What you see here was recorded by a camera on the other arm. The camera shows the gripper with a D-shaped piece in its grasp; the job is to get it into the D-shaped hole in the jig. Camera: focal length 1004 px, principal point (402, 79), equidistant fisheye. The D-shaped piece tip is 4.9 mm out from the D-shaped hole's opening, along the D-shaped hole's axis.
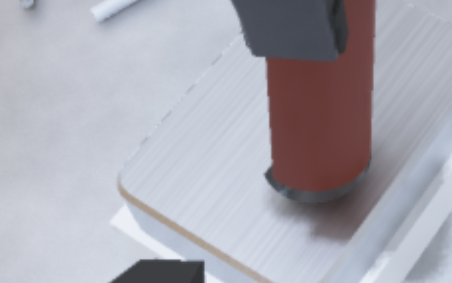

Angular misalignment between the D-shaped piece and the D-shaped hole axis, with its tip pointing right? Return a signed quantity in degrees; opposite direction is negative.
-9
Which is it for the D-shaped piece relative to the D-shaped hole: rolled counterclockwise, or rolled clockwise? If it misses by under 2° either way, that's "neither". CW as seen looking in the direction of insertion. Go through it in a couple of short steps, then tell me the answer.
Across its tip, its midline runs from (271, 143) to (358, 155)
Matched to the D-shaped hole, that would run from (279, 131) to (350, 168)
So it's rolled about 25° counterclockwise
Answer: Counterclockwise
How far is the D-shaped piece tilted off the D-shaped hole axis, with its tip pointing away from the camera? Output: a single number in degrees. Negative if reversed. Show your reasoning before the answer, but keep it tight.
If it were straight, the D-shaped piece would be seen about 35° from end-on
It's seen about 44° from end-on
Its upper end leans 44 - 35 = 9° away from the camera, so its tip points towards the camera
Answer: -9
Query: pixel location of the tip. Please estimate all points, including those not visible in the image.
(314, 149)
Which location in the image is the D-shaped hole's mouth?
(316, 154)
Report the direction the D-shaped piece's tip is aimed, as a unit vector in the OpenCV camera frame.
[-0.05, 0.75, 0.66]
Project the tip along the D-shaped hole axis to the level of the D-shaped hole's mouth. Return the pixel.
(316, 158)
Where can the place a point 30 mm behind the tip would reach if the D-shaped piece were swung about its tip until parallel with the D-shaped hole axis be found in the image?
(300, 91)
